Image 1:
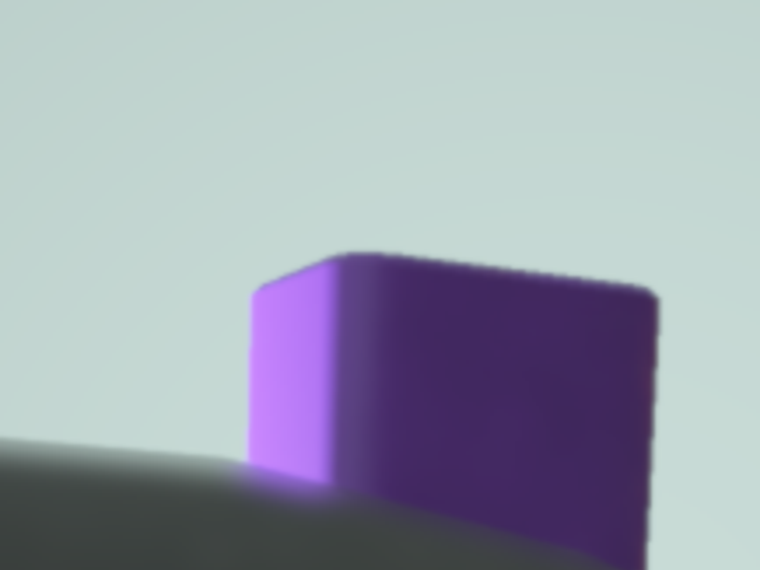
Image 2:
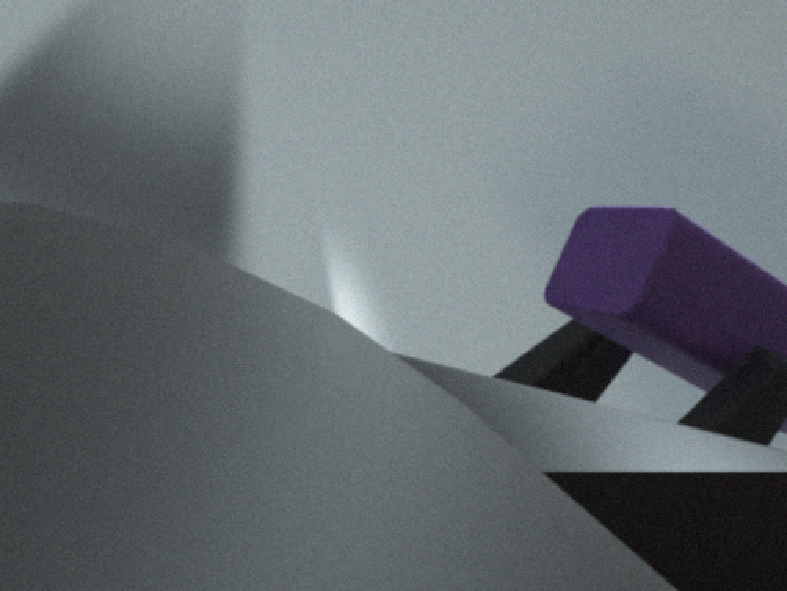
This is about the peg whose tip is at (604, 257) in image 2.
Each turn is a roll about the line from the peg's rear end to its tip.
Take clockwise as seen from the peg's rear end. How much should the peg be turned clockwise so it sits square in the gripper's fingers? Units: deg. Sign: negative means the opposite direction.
-26.9
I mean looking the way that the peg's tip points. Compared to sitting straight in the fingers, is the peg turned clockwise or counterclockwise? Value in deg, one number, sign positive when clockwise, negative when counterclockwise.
+26.9
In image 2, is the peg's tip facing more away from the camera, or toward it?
Toward
